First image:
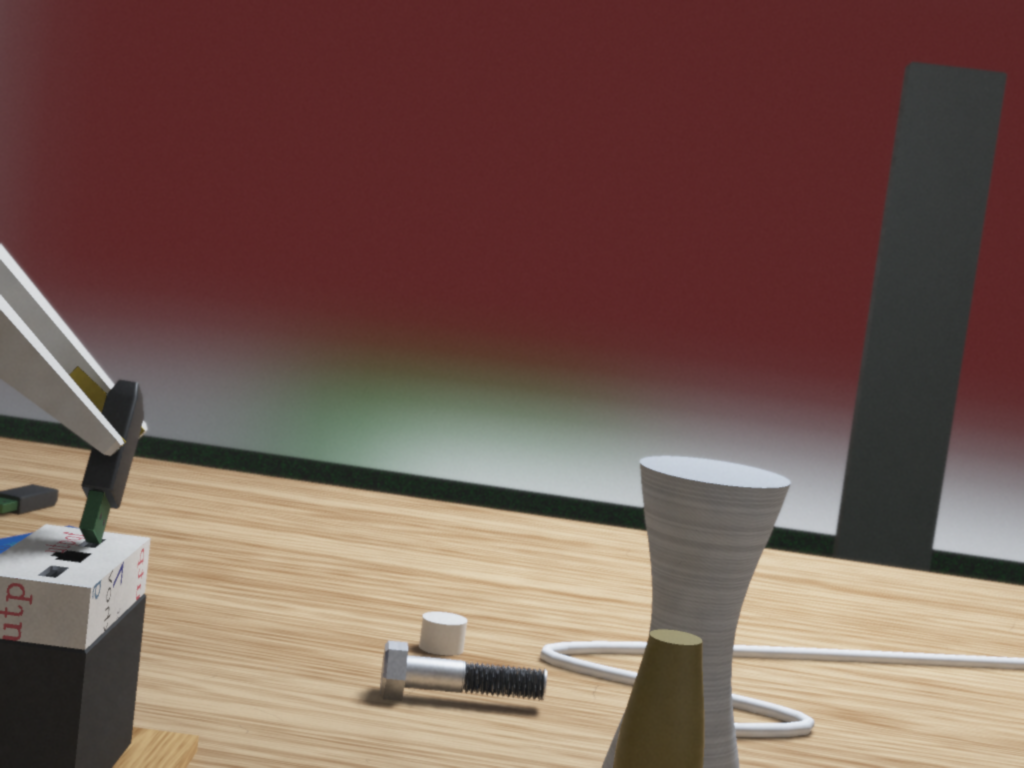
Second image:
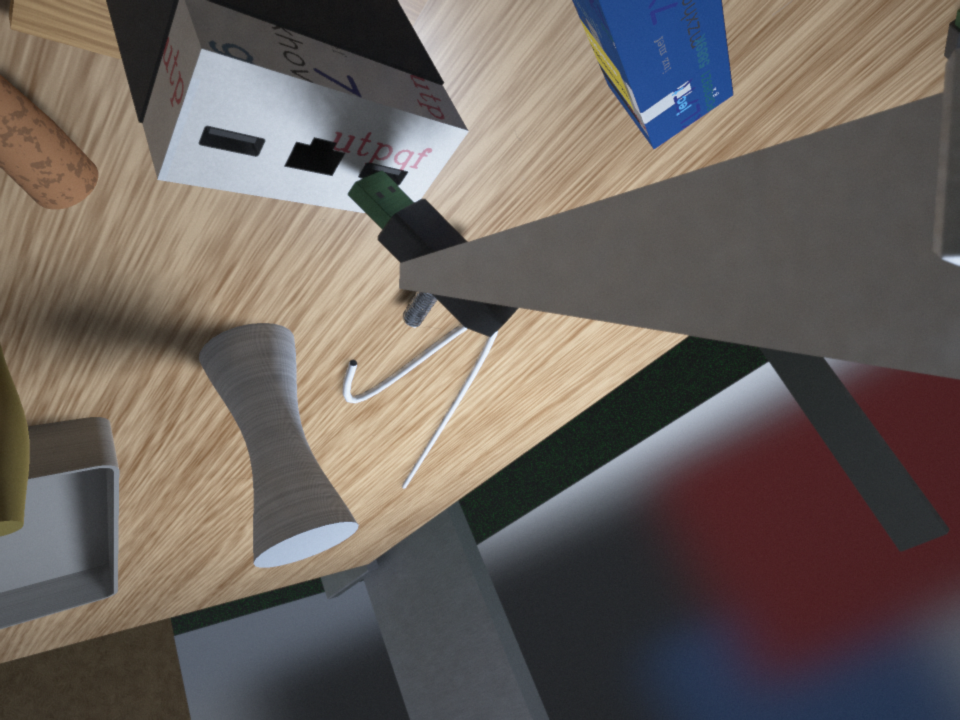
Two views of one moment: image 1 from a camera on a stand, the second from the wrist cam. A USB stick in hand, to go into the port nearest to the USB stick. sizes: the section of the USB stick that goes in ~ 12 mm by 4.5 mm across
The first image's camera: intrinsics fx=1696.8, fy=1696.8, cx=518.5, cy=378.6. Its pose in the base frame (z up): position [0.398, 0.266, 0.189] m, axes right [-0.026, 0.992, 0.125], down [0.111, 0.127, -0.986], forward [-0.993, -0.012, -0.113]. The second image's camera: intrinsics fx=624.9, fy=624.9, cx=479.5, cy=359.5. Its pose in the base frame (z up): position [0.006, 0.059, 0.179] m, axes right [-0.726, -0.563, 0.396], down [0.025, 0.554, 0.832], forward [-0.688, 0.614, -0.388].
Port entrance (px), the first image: [92, 542]
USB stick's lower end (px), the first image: [89, 536]
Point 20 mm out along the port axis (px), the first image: [98, 475]
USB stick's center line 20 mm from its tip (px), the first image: [107, 473]
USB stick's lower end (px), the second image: [364, 181]
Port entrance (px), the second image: [383, 174]
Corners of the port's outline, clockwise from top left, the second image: [366, 161], [409, 171], [399, 186], [357, 177]
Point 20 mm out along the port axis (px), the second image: [412, 235]
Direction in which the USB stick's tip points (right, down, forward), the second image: [-0.71, -0.71, -0.06]
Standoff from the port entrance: 3 mm
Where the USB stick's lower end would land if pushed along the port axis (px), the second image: [360, 172]
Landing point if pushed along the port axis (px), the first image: [88, 547]
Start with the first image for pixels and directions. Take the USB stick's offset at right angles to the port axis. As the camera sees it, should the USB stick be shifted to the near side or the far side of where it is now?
the far side
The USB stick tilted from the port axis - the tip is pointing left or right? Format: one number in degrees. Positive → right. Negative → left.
-9
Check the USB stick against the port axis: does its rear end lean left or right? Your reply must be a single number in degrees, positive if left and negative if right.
-9
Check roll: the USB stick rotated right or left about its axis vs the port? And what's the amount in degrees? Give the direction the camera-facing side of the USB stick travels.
0°
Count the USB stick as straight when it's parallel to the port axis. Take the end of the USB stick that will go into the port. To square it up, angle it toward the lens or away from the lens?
Away from the lens
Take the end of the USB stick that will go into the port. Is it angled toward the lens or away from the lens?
Toward the lens
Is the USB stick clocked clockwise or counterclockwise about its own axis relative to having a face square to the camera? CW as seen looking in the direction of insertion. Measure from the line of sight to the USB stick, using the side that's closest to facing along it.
Clockwise
